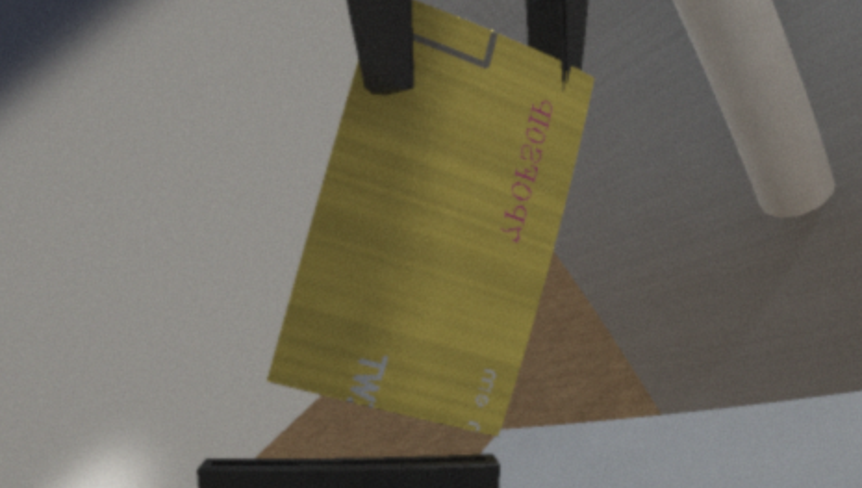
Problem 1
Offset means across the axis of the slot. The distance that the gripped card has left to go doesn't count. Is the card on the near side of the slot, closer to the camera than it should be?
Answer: No
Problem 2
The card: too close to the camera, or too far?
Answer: Too far
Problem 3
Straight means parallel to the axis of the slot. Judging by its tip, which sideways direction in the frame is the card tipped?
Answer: Left
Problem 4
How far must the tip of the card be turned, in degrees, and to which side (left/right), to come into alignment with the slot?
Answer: 18 degrees, right
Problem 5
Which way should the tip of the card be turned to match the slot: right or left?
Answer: Right
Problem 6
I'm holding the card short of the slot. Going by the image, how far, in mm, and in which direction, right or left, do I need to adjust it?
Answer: 8.7 mm, left
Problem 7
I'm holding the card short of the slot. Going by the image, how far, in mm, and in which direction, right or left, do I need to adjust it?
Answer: 8.7 mm, left
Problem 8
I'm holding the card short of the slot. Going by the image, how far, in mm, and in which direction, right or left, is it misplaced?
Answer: 8.7 mm, right
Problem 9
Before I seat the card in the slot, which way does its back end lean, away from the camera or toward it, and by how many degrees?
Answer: Away from the camera, by 3 degrees.
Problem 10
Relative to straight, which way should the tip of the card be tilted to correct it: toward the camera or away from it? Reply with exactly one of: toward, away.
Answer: away
